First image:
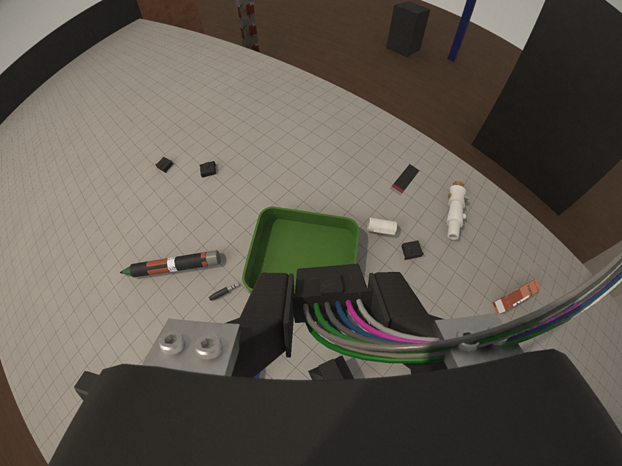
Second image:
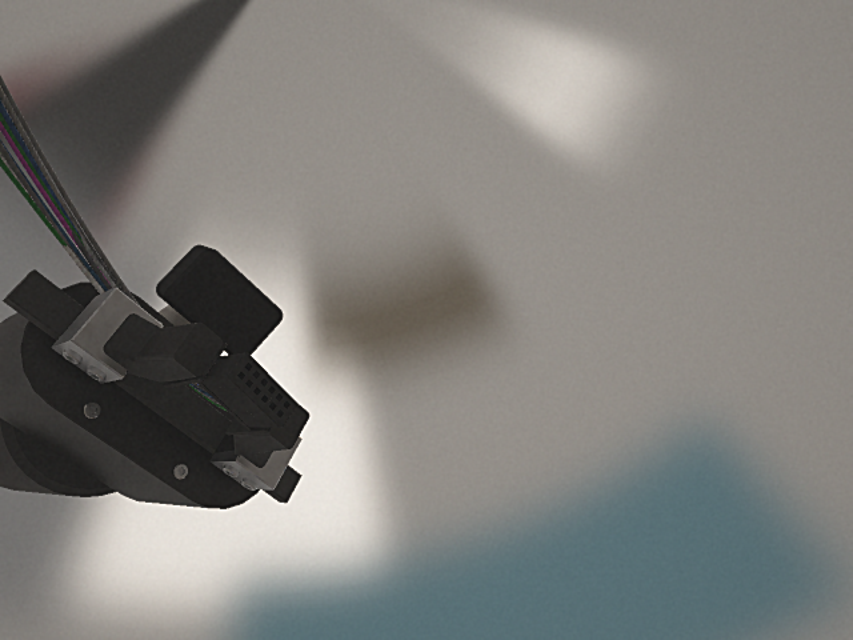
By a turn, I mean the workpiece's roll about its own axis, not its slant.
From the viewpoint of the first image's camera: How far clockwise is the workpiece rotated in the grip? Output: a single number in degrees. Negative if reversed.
-5
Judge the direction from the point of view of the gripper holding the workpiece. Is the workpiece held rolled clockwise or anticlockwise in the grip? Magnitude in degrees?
anticlockwise, 5°
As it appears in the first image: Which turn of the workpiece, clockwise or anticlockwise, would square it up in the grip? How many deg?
clockwise, 5°
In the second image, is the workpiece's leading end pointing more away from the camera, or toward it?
toward
